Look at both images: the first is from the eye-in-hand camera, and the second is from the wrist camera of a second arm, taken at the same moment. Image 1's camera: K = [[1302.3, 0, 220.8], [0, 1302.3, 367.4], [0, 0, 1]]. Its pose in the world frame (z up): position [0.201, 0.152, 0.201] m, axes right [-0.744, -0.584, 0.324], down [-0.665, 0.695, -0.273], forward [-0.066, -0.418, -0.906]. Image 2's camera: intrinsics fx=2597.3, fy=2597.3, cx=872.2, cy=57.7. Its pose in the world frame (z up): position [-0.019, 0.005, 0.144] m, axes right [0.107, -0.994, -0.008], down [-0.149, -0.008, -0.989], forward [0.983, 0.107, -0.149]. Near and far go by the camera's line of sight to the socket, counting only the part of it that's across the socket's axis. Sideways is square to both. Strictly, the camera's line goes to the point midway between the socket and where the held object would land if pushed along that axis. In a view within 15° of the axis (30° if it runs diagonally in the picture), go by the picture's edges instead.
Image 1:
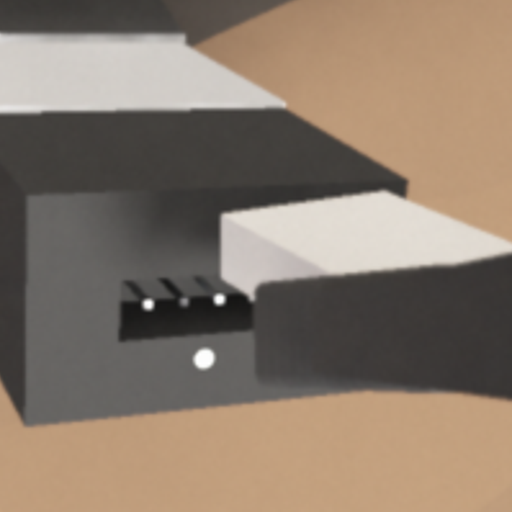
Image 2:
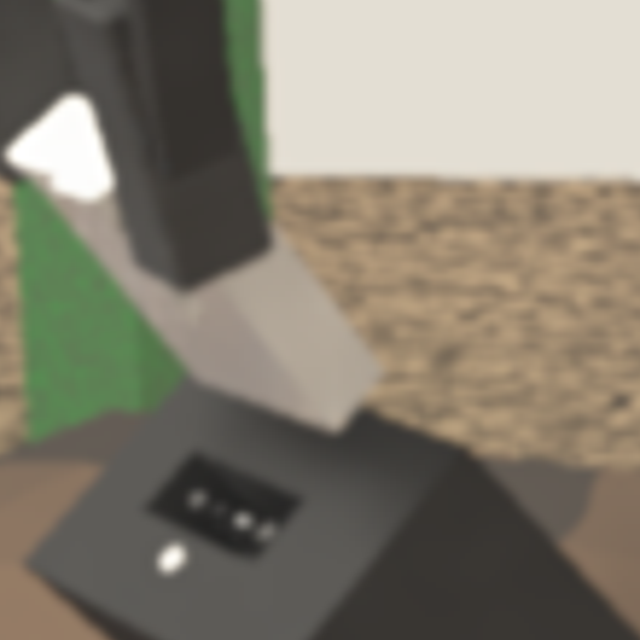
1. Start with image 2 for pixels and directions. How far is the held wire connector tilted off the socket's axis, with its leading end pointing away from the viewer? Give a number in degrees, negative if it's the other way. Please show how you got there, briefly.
Leading end at (291, 378)
10 mm back along its center line: (232, 302)
If it were straight, that would be at (221, 305)
The difference has a component of 4.9 px toward the viewer
At about 5.6 px/mm, that's 4.9 / 5.6 = 0.9 mm
Its rear end leans asin(0.9 / 10) = 5° that way, so its leading end points away from the viewer
Answer: 5

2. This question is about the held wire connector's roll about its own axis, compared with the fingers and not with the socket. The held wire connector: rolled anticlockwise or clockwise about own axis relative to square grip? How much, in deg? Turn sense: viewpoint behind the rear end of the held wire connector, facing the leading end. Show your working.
Across its leading end, its midline runs from (265, 406) to (315, 350)
Square in the fingers, that would run from (262, 405) to (318, 351)
So it's rolled about 8° anticlockwise
Answer: Anticlockwise, 8°

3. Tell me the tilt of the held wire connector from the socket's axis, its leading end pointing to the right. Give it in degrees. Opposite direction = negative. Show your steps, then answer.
Leading end at (291, 378)
10 mm back along its center line: (232, 302)
If it were straight, that would be at (221, 305)
The difference has a component of 9.1 px to the right
At about 12.05 px/mm, that's 9.1 / 12.05 = 0.8 mm
Its rear end leans asin(0.8 / 10) = 5° that way, so its leading end points to the left
Answer: -5

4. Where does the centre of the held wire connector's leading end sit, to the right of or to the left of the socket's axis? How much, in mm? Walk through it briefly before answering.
Leading end at (291, 378), socket at (221, 504)
Gap along the axis ≈ 7.5 mm
Pushed straight in, it lands at (341, 430)
Its miss has a component of 136.9 px to the right
Scale that way ≈ 11.61 px/mm
Offset = 136.9 / 11.61 = 11.8 mm
Answer: Right, 11.8 mm

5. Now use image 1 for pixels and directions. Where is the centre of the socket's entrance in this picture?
(206, 305)

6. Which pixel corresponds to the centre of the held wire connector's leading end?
(303, 232)

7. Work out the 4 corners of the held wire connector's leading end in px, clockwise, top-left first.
(219, 213), (383, 190), (380, 250), (219, 276)

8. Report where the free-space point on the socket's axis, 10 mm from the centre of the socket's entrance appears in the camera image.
(240, 339)

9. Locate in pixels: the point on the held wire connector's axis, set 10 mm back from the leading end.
(354, 258)

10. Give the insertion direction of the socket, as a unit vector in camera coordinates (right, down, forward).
[-0.36, -0.40, 0.84]

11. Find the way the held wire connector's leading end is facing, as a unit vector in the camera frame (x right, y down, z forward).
[-0.46, -0.34, 0.82]

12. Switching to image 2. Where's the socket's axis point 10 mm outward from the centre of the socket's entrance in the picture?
(151, 436)

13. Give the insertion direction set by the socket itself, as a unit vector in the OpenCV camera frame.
[0.47, 0.69, 0.54]

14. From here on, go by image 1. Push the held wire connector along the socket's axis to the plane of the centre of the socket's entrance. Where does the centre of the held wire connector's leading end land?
(274, 211)
